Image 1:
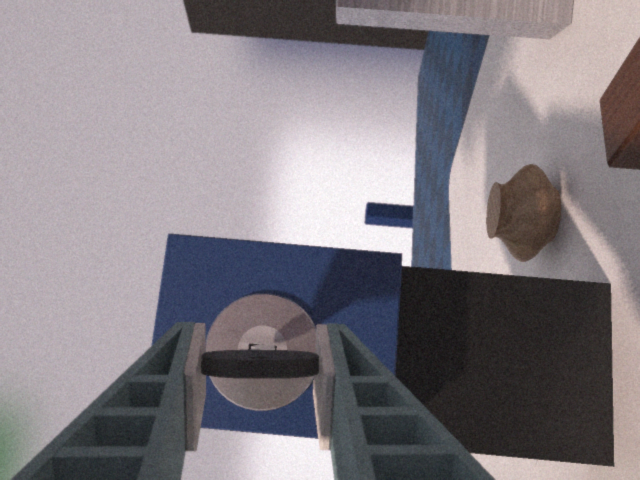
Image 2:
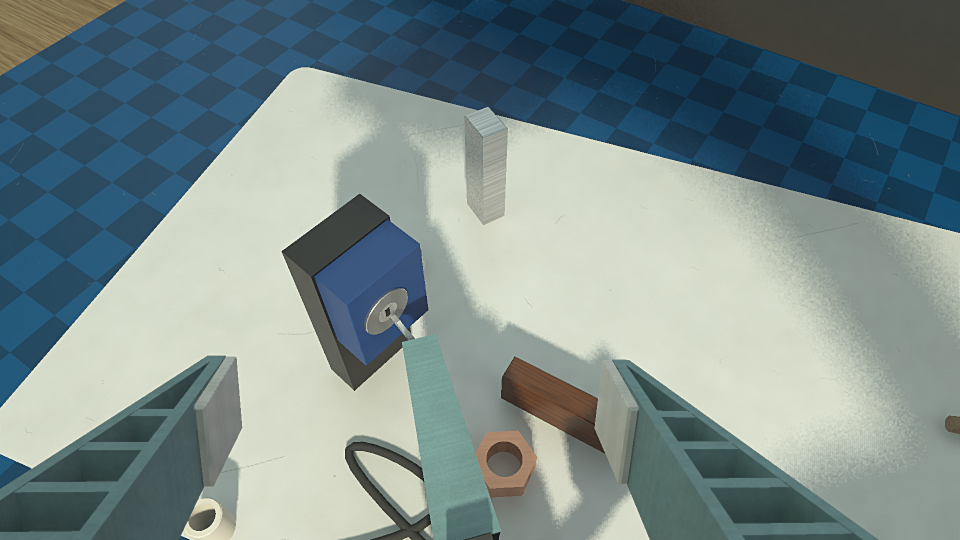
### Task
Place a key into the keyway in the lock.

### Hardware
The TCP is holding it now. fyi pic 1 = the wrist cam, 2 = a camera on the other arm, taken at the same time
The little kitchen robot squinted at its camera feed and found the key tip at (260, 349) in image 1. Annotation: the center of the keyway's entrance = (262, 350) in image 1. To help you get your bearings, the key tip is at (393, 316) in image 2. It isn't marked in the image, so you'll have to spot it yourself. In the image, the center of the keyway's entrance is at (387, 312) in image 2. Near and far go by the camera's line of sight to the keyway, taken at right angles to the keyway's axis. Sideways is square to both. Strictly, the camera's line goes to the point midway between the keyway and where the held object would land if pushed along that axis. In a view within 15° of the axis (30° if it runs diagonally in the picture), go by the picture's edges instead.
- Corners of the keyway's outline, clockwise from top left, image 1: (248, 343), (276, 345), (275, 357), (247, 355)
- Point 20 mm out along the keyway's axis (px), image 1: (253, 344)
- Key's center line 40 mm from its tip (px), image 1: (260, 367)
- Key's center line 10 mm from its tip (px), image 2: (404, 330)
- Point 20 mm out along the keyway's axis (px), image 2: (415, 335)
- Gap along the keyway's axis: 3.8 mm
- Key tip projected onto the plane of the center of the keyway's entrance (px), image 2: (387, 312)
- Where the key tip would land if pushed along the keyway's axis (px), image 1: (262, 350)

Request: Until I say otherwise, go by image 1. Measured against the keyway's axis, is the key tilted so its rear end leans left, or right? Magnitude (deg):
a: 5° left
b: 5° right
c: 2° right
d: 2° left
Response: b

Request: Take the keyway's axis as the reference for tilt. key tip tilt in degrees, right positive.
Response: -5

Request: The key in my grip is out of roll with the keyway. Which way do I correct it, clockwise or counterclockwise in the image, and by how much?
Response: Clockwise, by 5°.

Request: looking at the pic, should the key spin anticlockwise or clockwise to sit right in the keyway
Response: clockwise

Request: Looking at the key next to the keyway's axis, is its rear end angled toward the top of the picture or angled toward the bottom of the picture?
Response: Down

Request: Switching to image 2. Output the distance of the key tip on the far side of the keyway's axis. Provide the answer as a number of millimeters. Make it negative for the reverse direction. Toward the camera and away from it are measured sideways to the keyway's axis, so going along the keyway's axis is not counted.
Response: 0.0
